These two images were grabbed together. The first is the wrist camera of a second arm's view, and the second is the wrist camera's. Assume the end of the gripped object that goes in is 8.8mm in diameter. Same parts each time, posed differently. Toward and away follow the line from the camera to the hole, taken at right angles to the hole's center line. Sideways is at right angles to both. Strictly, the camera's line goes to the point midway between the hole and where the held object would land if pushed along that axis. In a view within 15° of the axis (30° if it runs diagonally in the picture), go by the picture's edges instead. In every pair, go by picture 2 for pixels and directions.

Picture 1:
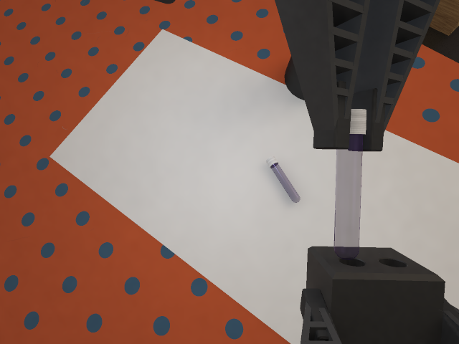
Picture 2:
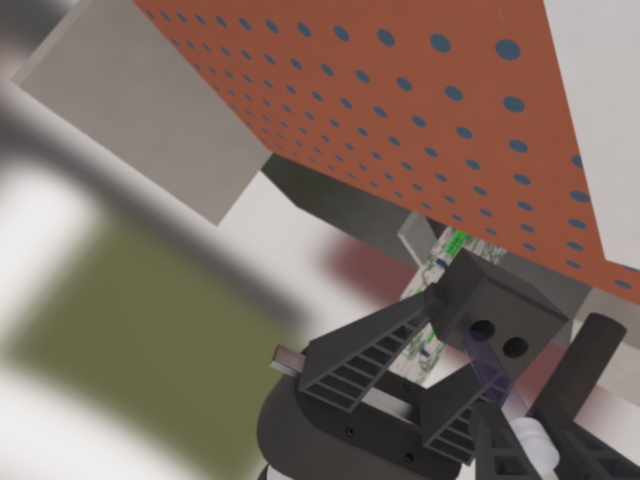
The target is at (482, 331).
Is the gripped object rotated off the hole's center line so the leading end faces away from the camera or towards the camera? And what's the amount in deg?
1° away
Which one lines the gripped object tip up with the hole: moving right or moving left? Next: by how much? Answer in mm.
5 mm right
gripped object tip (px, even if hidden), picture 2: (471, 336)
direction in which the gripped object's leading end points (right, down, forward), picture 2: [0.05, -0.34, 0.94]

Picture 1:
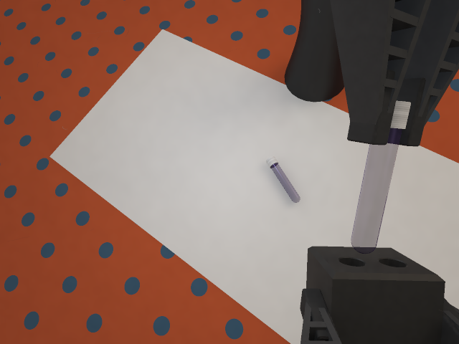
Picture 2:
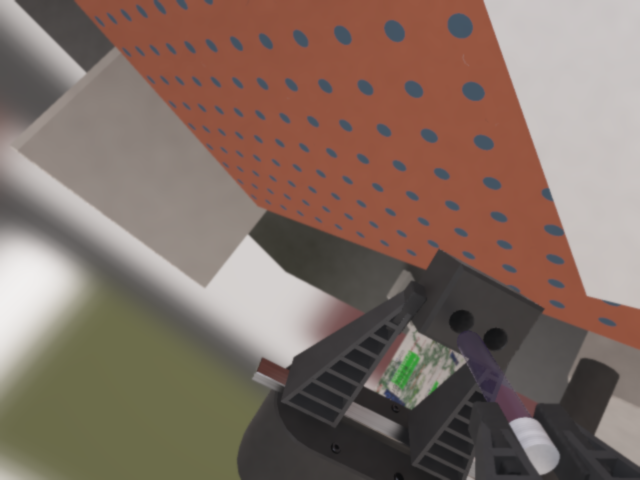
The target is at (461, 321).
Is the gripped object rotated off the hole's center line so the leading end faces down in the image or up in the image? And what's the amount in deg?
10° up
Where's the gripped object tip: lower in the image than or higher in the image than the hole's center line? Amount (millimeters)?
4 mm lower
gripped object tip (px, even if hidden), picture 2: (465, 336)
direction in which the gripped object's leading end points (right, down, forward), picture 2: [0.01, -0.34, 0.94]

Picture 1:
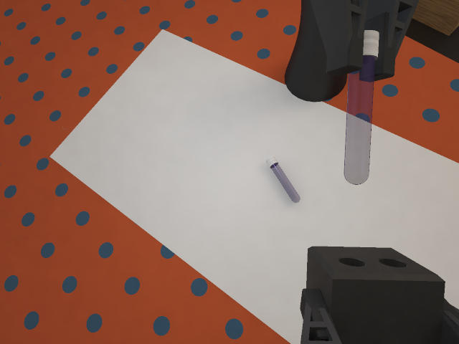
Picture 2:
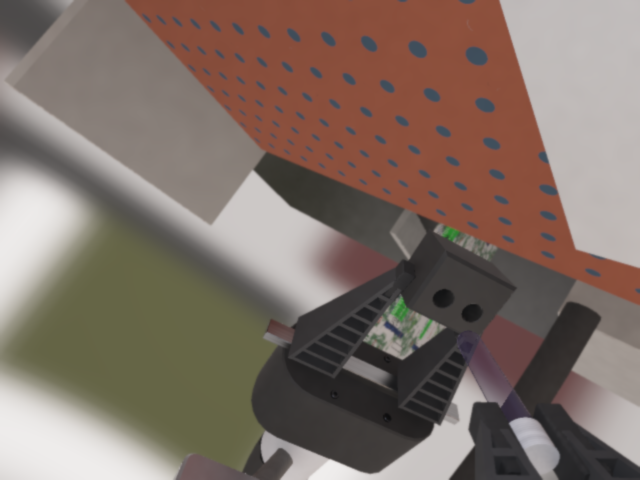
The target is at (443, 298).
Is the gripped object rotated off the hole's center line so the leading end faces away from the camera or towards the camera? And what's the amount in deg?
0°
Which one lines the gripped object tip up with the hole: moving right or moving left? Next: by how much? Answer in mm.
0 mm
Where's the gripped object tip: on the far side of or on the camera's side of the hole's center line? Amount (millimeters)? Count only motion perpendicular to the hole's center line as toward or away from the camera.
0 mm
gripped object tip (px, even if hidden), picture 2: (465, 336)
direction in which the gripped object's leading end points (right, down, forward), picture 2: [0.01, -0.34, 0.94]

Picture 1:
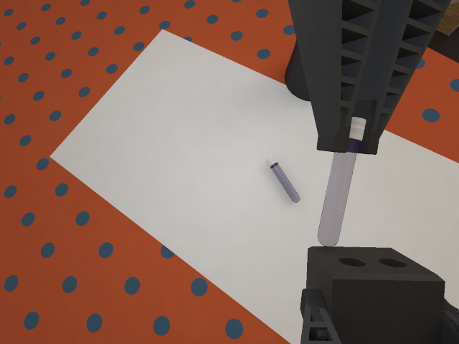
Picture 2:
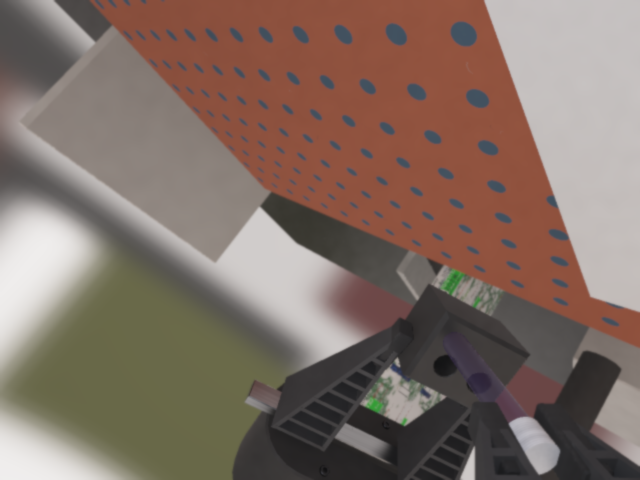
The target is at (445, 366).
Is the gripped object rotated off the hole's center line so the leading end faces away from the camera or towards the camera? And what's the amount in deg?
8° towards
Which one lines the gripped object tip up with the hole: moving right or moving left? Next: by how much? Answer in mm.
7 mm left
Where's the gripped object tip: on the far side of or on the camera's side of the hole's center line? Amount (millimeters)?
12 mm to the camera's side
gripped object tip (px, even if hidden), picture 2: (450, 337)
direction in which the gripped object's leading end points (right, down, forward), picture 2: [-0.10, -0.33, 0.94]
